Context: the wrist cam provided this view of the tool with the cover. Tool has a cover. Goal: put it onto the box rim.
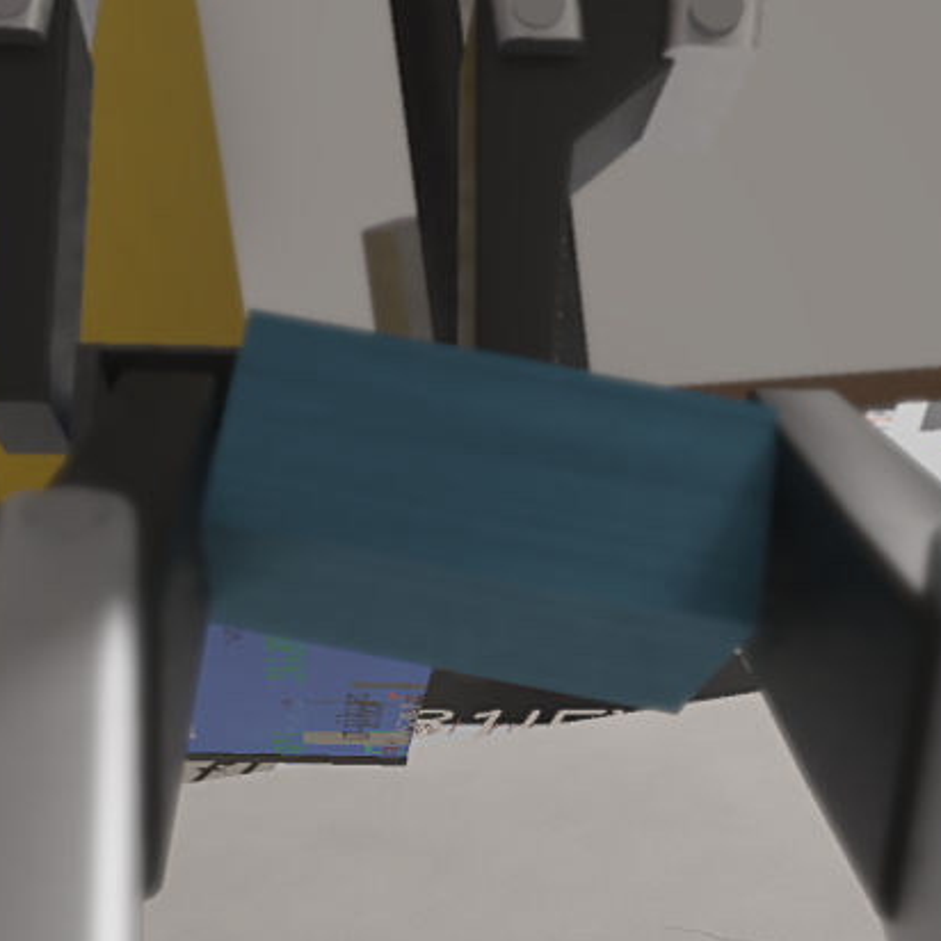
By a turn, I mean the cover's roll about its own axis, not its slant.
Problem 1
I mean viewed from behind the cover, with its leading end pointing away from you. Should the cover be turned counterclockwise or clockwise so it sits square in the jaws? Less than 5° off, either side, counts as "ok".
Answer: Counterclockwise
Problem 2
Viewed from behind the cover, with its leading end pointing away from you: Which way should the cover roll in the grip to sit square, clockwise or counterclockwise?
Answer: Counterclockwise
